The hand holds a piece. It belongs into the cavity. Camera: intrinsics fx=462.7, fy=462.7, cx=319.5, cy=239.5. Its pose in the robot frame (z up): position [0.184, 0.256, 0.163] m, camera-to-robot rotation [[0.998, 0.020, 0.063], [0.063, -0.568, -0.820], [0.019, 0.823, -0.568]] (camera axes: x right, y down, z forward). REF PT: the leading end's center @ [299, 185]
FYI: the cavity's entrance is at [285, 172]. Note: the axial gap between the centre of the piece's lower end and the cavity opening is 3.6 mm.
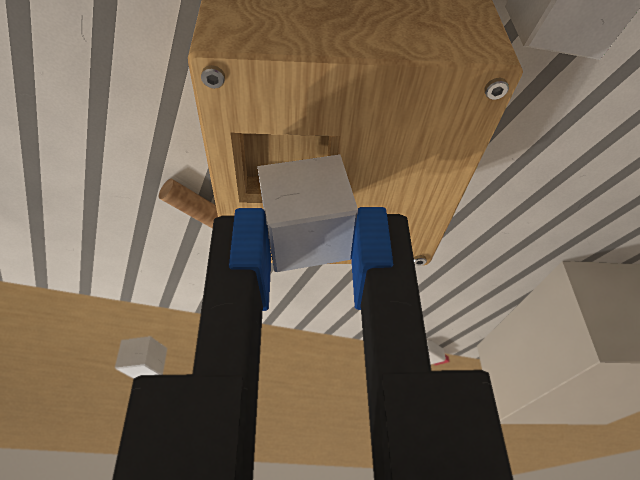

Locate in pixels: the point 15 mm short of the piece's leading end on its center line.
[309, 227]
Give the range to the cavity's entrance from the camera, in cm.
13.6 cm
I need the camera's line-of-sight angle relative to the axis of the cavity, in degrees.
47 degrees
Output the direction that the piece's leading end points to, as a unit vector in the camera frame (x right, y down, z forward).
[-0.20, -0.81, 0.55]
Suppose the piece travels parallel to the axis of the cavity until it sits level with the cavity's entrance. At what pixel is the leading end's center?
[299, 176]
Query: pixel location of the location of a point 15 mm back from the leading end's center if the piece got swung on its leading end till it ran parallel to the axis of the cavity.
[299, 227]
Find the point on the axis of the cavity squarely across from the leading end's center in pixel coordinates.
[285, 181]
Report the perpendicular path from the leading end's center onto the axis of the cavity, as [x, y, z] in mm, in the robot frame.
[-4.2, 1.9, 0.0]
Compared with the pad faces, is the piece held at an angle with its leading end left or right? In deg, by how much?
left, 11 degrees
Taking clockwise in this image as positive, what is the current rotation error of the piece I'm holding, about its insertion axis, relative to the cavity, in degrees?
-3°
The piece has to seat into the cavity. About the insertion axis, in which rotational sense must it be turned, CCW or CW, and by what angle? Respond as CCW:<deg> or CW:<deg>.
CW:3
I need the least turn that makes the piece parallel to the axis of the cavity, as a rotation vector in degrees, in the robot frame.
[0, -11, 0]
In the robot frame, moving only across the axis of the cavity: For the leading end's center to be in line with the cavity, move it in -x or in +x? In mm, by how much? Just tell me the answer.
-x, 4.2 mm
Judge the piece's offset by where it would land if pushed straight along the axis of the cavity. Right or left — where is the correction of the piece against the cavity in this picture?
Left
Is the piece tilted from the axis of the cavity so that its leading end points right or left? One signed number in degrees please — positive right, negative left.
-11
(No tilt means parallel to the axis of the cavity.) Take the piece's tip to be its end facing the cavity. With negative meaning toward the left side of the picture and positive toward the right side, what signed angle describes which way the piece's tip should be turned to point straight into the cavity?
+11°
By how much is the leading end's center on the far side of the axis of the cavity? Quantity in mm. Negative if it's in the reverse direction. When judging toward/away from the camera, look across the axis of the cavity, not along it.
1.9
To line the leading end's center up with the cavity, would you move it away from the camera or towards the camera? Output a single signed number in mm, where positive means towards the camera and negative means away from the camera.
1.9
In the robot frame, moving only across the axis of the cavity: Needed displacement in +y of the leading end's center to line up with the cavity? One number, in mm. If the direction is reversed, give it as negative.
1.9
